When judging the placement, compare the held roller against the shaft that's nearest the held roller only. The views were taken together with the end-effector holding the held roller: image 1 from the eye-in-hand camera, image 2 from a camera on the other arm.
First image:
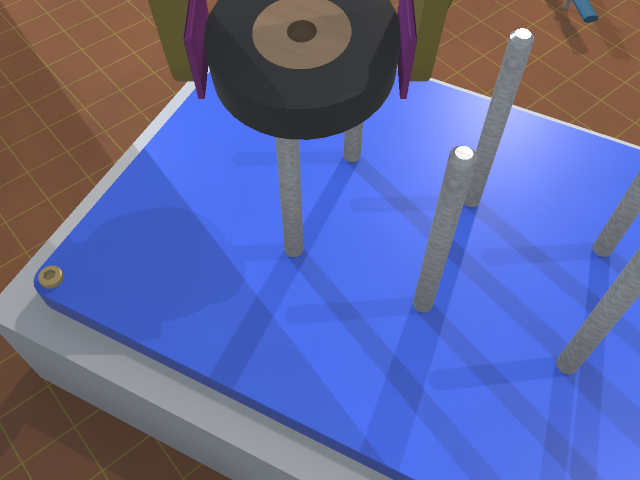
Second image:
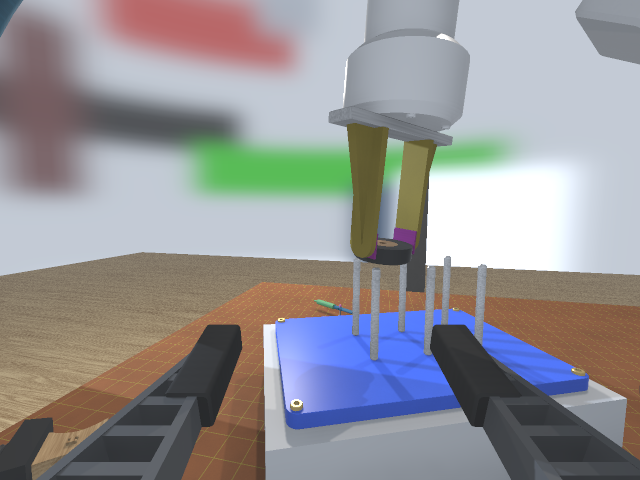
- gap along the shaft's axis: 7 mm
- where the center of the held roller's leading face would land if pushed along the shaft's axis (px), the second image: [381, 267]
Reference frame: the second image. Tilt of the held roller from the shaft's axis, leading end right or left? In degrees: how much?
4 degrees left
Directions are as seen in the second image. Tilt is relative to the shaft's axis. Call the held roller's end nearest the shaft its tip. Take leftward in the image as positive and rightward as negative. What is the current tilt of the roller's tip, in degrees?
4°
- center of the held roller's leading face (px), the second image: [381, 257]
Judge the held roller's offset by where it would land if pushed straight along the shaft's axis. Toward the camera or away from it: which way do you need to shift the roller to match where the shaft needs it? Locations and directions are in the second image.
Toward
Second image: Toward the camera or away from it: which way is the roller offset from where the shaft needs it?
Away
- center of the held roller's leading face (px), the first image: [304, 67]
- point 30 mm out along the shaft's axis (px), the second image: [377, 222]
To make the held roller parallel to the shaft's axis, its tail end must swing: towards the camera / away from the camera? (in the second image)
away
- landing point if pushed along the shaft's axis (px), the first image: [304, 91]
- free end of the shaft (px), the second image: [376, 267]
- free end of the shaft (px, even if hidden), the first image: [284, 89]
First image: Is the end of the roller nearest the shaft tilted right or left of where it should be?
right
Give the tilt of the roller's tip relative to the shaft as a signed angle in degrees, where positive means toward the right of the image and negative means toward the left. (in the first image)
+2°
